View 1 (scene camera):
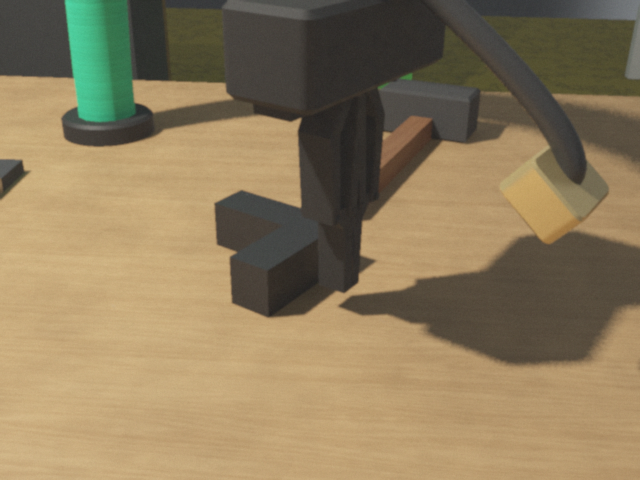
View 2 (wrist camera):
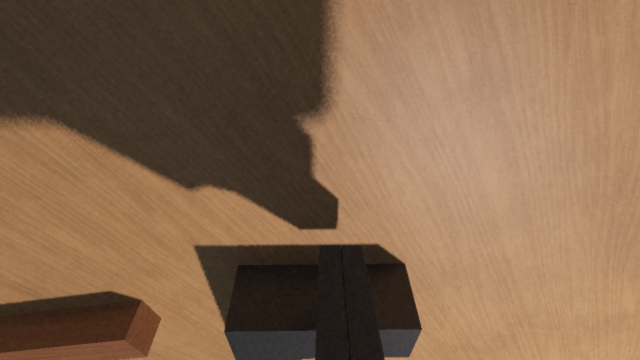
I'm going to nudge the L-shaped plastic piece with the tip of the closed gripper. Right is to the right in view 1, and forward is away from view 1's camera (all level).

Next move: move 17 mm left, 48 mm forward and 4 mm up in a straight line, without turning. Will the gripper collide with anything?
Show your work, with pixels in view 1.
Path of the gripper's tip: (338, 283) to (311, 241)
Height above the table: 17 mm to 21 mm
After 23 mm, a finger hits the L-shaped plastic piece at (307, 264).
Answer: Yes
